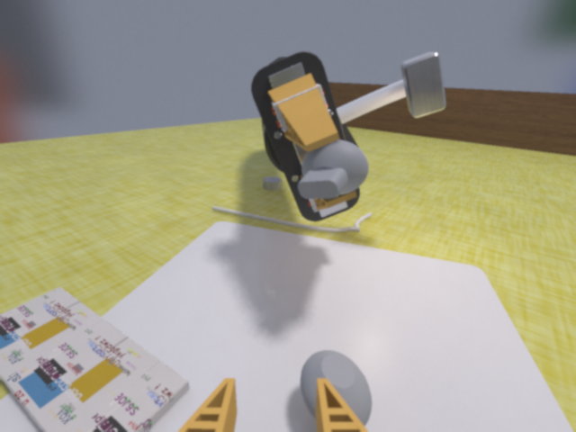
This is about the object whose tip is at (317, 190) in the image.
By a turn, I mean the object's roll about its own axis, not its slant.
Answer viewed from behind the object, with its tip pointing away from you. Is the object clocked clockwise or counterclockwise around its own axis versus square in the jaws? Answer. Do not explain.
Counterclockwise
